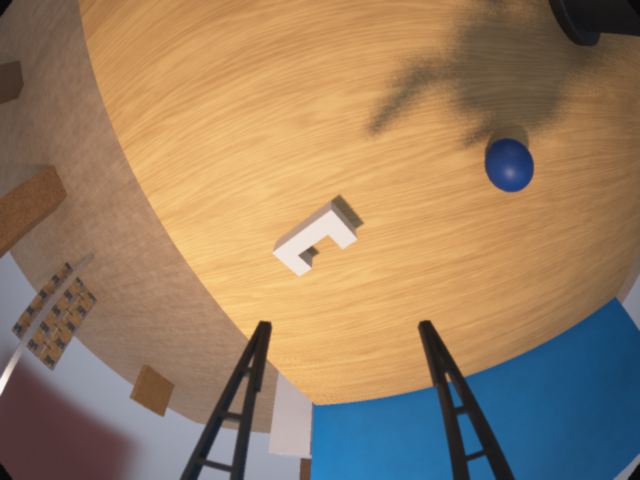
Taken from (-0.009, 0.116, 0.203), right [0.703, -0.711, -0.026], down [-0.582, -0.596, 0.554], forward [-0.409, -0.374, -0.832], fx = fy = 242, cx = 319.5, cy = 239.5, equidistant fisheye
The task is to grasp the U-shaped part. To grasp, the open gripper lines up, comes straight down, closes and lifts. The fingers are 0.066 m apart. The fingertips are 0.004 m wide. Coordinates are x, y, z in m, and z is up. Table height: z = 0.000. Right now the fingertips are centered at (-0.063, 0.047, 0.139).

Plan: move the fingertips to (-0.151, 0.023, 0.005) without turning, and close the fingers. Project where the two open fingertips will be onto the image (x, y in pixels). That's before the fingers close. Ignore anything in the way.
(263, 266) and (323, 267)

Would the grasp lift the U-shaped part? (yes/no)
no
